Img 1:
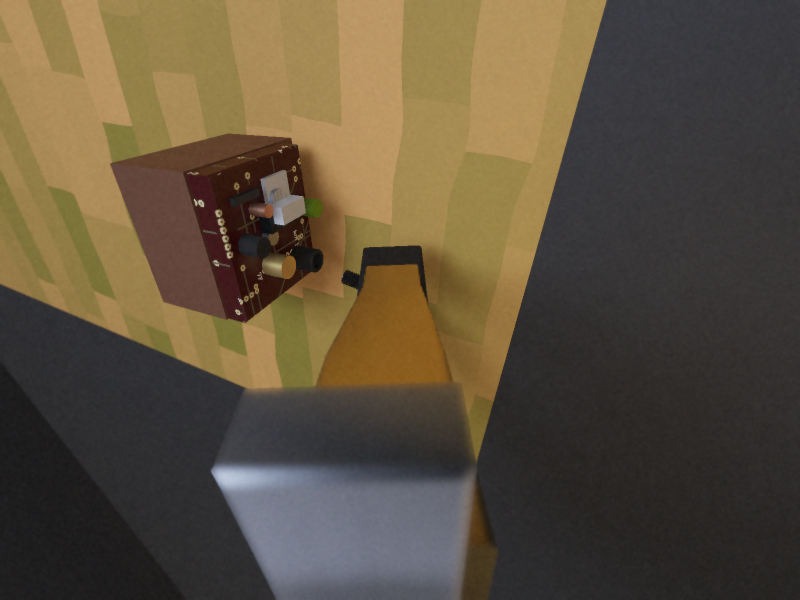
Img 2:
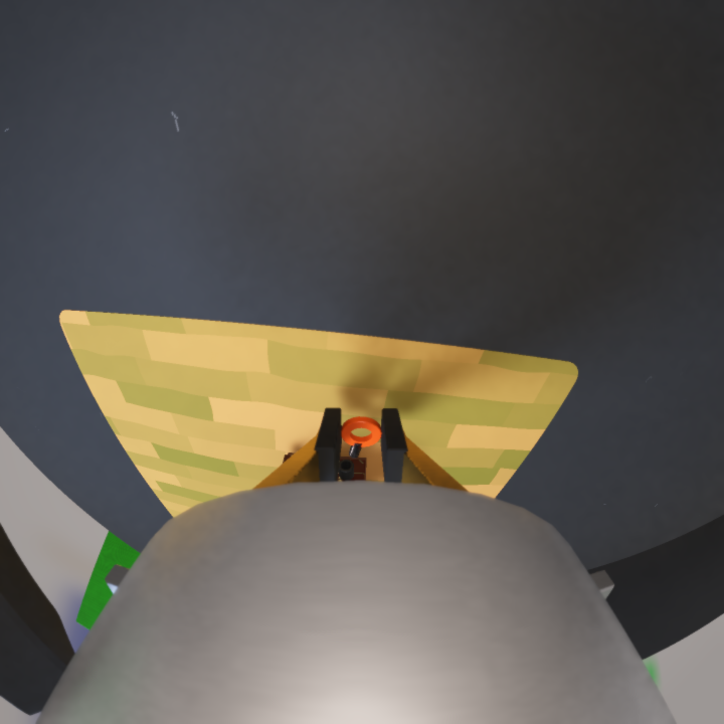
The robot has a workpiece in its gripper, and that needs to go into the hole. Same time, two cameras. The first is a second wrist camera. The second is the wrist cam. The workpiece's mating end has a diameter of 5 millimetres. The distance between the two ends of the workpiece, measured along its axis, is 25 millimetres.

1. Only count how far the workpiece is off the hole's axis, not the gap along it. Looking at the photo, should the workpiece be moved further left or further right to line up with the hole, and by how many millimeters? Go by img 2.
Further left, 3.9 mm
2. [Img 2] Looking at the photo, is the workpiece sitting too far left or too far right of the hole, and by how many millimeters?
Too far right, 3.9 mm
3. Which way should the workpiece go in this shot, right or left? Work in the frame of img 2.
It should go left.
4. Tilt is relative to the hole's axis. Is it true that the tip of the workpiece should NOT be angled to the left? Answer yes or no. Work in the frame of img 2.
yes
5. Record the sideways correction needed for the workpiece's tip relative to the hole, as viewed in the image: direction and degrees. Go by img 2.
Right, 12°
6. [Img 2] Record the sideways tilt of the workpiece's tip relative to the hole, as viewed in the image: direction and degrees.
Left, 12°
